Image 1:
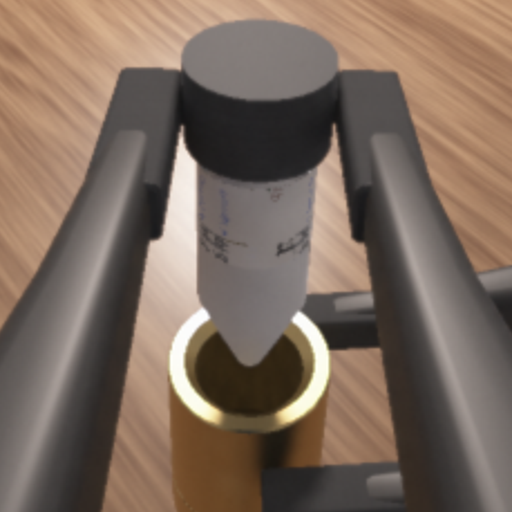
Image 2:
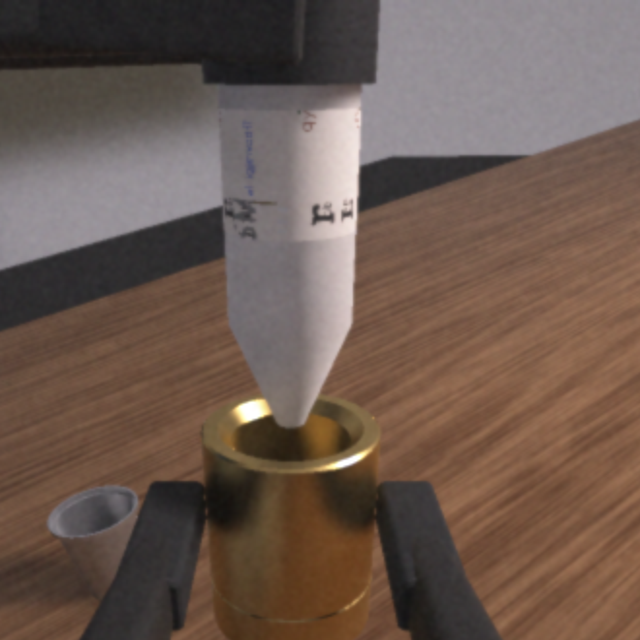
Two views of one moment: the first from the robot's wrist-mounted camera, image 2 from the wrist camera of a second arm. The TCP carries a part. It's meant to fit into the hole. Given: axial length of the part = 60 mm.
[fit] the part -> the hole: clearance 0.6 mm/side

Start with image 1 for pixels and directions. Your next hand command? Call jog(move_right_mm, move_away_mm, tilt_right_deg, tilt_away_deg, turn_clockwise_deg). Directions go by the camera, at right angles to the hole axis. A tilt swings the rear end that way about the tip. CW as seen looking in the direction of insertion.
jog(0.0, 0.0, 0, 0, 0)
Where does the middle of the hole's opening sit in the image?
(249, 358)
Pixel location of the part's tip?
(249, 354)
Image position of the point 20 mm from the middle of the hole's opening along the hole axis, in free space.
(252, 274)
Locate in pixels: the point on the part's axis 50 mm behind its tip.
(258, 115)
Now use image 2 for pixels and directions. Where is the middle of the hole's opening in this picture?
(290, 426)
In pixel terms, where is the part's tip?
(290, 421)
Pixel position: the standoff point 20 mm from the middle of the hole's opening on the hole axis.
(290, 301)
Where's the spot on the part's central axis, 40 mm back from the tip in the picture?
(289, 142)
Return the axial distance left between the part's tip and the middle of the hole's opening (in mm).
0.9 mm
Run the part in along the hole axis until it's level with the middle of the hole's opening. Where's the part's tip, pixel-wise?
(290, 426)
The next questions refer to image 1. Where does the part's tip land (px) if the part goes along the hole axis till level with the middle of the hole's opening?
(249, 358)
